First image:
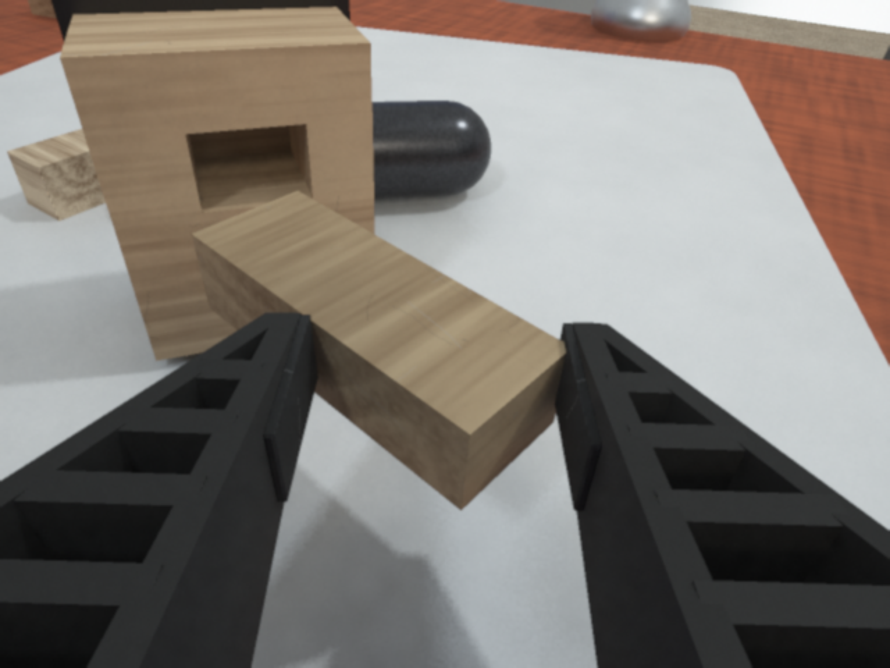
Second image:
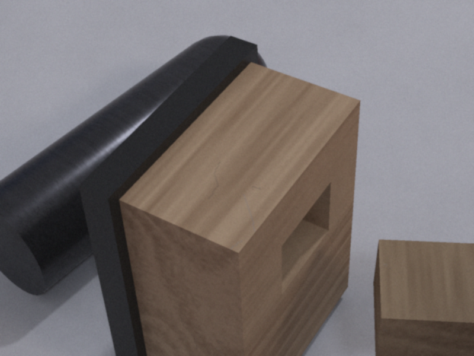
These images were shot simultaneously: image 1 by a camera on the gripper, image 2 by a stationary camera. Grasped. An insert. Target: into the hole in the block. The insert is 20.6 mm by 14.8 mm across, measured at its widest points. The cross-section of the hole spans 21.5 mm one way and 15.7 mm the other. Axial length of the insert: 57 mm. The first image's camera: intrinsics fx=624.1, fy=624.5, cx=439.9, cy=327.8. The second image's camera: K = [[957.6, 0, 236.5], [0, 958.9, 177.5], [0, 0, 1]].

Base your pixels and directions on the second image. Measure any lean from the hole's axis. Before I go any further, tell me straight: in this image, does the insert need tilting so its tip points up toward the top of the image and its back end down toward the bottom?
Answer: Yes
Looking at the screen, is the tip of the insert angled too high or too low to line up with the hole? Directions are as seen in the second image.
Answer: Too low
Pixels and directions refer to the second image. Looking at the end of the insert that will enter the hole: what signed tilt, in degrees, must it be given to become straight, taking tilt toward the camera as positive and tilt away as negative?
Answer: -18.2°
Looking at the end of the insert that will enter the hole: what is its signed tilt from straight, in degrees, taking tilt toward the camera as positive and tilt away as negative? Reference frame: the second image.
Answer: 18.2°
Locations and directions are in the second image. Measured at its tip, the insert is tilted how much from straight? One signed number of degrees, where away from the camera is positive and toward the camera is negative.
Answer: -18.2°
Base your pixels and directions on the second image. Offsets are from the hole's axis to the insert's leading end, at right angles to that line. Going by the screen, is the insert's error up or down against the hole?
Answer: The error is down on the screen.
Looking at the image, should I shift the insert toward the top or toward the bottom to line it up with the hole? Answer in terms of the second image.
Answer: Shift it toward the top of the image.
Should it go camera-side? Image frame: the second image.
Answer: Yes.
